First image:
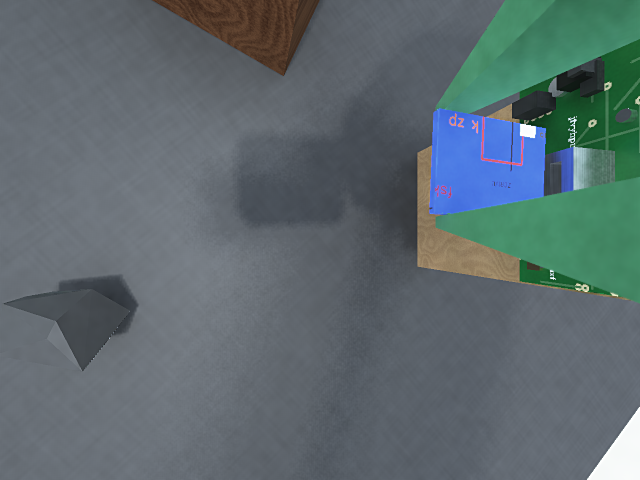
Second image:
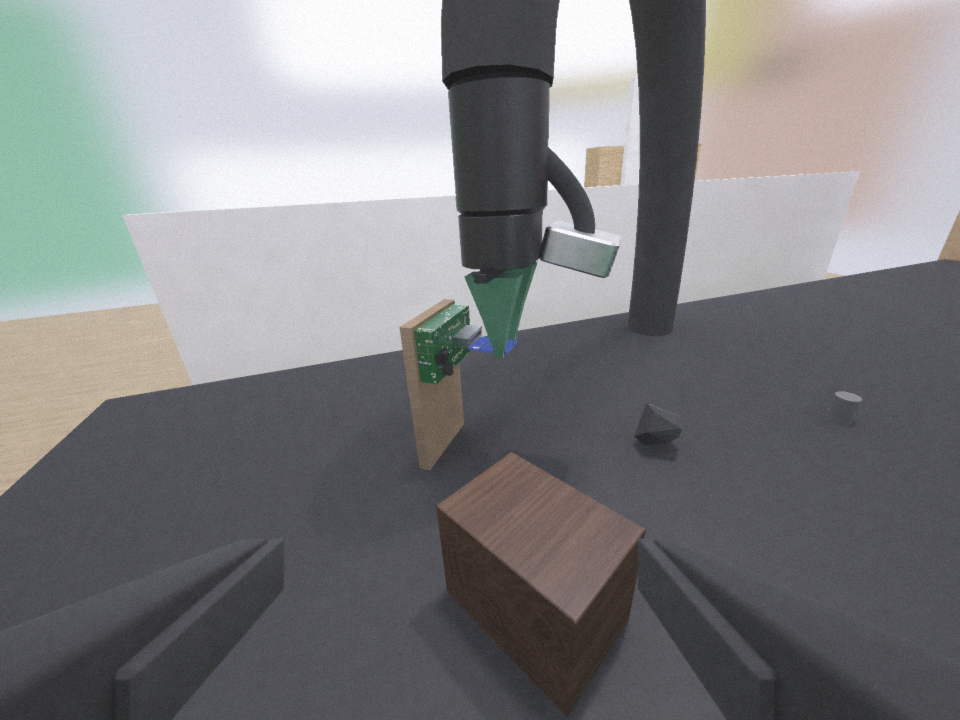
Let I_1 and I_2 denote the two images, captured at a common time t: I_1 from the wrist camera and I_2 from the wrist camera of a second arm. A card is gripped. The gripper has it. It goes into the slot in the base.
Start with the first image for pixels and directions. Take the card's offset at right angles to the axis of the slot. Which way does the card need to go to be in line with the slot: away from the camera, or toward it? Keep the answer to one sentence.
It needs to go toward the camera.
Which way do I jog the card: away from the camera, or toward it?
toward
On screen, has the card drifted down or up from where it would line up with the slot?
Up
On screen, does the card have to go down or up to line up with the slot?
Down
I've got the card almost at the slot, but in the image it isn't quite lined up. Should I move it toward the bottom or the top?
bottom
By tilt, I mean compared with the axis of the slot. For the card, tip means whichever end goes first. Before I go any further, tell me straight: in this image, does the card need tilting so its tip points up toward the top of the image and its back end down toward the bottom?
Yes
